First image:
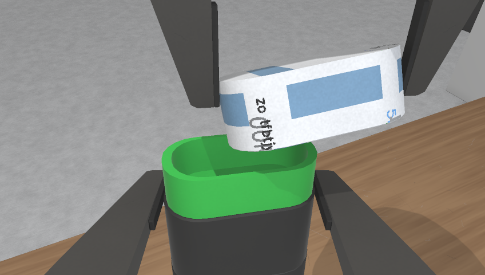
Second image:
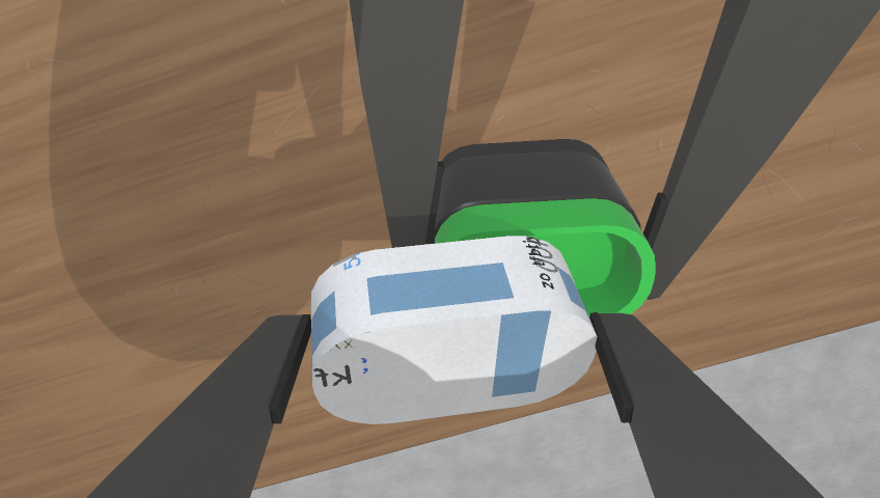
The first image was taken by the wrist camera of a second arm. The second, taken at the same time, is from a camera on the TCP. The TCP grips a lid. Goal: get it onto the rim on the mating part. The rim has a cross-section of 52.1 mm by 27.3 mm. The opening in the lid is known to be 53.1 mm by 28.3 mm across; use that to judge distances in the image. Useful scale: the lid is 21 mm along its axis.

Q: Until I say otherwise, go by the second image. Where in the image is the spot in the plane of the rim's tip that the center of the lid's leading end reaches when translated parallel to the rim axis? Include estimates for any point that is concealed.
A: (441, 273)
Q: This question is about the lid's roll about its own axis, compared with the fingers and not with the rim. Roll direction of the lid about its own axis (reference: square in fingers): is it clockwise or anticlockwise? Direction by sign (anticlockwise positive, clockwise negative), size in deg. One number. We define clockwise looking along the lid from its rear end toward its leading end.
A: -1
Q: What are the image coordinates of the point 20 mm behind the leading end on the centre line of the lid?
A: (456, 368)
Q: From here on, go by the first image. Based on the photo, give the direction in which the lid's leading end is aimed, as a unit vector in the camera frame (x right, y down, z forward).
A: [0.19, 0.94, 0.27]
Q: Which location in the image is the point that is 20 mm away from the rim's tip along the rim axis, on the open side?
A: (240, 96)
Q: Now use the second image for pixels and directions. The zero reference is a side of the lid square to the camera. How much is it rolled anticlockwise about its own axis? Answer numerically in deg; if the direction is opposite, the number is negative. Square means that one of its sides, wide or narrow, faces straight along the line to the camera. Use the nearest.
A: -8
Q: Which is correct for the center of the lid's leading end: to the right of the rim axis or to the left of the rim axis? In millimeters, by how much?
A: left, 24 mm
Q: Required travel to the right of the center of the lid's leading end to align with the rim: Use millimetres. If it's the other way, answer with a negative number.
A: 24
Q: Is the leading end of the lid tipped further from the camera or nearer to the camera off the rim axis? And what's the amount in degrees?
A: nearer, 16°
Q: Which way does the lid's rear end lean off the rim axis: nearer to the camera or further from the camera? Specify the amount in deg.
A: further, 16°
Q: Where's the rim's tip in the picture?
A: (543, 280)
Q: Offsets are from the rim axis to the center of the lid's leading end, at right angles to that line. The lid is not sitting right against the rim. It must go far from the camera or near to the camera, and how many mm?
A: Far from the camera, by 5 mm.
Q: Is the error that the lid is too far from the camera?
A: No
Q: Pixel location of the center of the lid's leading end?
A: (441, 294)
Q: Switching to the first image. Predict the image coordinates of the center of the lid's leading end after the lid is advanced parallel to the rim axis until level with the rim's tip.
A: (310, 149)
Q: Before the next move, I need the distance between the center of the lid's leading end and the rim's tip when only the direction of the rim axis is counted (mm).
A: 9 mm
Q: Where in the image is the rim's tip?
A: (240, 152)
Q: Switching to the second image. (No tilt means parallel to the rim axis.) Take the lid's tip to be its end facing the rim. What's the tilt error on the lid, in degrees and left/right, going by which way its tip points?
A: 7° left
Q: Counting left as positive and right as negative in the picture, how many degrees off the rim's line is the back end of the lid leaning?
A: -7°
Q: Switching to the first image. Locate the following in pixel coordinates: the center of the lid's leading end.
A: (313, 125)
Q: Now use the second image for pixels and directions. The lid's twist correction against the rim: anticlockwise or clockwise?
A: The twist correction is anticlockwise.
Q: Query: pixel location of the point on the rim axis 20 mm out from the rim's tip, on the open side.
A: (556, 330)
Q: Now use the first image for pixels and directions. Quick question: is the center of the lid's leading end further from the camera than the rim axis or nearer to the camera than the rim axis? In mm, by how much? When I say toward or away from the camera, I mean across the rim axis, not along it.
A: further, 5 mm
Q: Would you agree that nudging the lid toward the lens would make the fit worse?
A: No
